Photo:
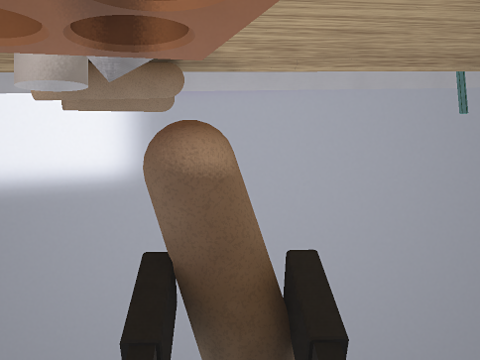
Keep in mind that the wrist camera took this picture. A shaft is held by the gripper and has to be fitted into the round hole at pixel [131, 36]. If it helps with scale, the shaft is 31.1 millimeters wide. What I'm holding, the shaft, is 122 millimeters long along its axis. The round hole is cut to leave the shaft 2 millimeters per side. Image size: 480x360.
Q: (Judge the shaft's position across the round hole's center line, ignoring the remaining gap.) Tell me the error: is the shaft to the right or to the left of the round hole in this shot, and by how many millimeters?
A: To the right, 13.2 millimeters
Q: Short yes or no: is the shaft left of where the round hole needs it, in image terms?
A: No
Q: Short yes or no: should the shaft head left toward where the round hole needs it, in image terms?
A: Yes
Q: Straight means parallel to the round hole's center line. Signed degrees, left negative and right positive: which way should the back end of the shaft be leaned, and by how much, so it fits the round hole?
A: -16°
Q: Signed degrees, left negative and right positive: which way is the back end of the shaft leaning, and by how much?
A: +16°
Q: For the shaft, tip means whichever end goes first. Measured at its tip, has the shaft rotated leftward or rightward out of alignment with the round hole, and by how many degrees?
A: Leftward, 16°
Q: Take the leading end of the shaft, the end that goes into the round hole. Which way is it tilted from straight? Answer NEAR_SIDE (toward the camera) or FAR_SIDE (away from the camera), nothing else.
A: FAR_SIDE
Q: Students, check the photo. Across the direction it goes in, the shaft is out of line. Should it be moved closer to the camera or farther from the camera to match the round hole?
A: Closer
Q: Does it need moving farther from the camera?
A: No.
